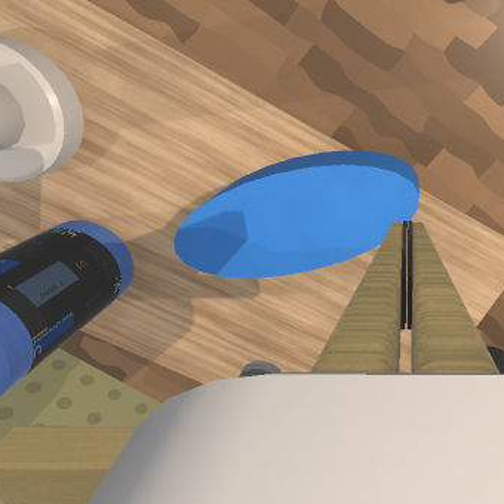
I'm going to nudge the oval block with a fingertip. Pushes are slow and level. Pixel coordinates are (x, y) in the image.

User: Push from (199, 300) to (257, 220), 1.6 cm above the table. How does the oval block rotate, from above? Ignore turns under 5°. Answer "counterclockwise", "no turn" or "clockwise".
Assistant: clockwise
